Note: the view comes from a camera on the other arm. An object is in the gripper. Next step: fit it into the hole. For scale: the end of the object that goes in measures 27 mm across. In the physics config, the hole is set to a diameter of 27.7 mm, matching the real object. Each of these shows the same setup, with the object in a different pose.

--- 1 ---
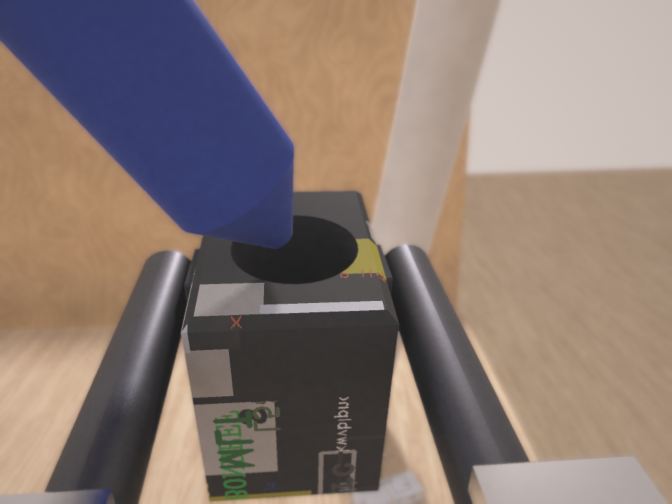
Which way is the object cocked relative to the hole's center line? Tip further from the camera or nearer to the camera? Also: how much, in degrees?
Further, 5.2 degrees
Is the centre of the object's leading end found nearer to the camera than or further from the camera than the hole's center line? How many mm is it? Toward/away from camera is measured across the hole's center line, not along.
Nearer, 3 mm
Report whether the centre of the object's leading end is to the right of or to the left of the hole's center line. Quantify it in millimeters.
Left, 3 mm
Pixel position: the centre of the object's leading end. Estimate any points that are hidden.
(281, 238)
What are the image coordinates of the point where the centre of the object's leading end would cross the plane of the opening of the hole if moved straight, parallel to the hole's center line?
(281, 254)
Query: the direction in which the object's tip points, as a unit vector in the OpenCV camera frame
[0.49, 0.66, 0.57]
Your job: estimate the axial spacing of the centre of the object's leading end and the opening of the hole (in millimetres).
4 mm

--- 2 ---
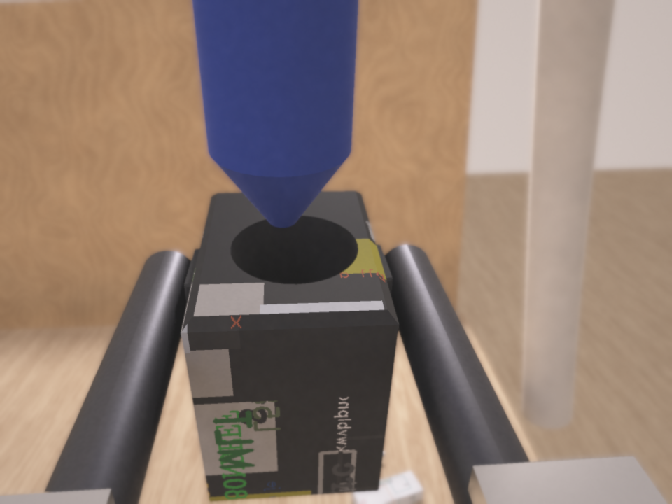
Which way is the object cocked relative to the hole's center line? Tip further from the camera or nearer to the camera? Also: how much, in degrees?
0.0 degrees
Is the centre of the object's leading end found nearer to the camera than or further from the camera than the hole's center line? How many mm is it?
Nearer, 2 mm
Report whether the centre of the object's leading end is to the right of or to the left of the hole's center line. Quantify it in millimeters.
Left, 2 mm
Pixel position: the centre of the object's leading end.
(282, 220)
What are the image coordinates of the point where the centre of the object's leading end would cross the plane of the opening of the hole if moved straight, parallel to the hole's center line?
(283, 252)
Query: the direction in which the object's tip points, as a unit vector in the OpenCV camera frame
[-0.03, 0.84, 0.55]
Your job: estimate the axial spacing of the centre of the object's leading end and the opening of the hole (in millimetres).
8 mm
